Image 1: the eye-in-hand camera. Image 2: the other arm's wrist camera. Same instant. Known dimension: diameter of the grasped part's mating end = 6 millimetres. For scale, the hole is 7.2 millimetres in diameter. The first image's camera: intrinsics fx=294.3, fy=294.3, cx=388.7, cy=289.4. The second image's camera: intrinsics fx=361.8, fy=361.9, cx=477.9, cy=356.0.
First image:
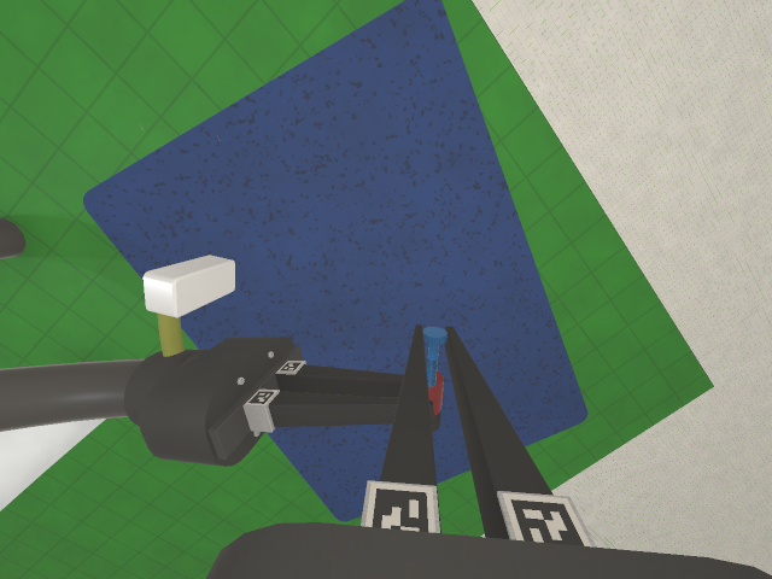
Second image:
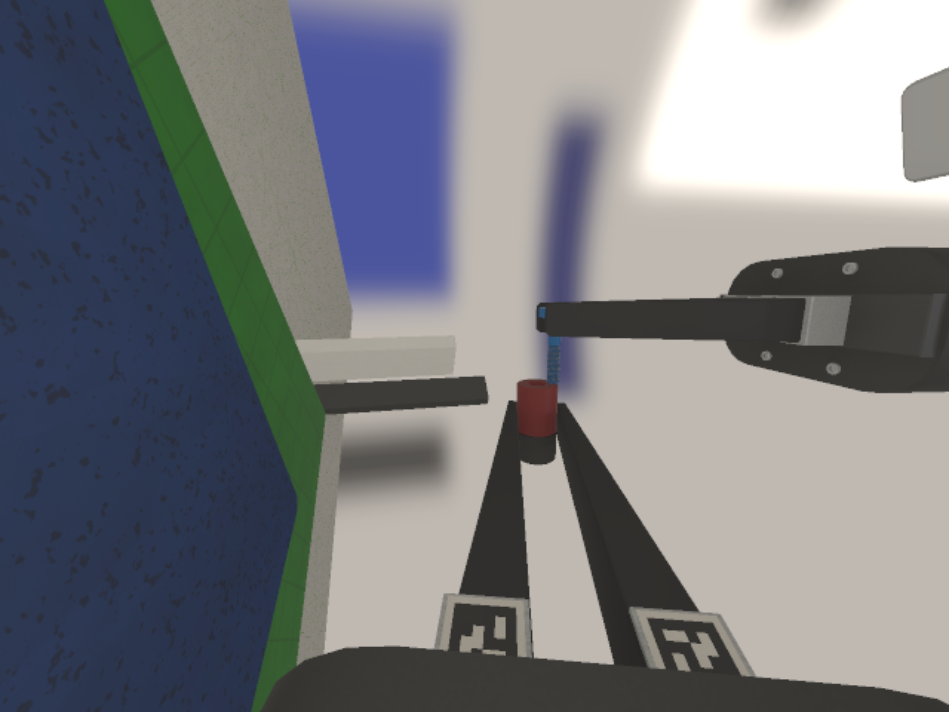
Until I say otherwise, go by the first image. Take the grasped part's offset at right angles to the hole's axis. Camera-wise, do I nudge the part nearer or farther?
farther

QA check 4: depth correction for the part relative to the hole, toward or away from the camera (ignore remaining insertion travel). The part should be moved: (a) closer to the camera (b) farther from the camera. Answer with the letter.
b

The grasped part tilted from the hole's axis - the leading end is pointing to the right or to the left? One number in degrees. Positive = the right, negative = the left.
0
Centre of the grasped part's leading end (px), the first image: (431, 383)
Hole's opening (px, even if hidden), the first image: (428, 376)
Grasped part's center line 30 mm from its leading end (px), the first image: (434, 338)
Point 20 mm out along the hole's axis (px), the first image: (430, 347)
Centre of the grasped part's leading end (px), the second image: (552, 382)
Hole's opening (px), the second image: (537, 383)
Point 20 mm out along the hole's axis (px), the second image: (538, 339)
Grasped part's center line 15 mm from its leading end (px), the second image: (553, 350)
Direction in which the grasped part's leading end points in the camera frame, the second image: [0.00, 0.99, 0.17]
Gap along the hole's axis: 0.2 mm
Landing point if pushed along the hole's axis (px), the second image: (552, 382)
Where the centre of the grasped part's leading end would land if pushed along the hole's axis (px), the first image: (431, 384)
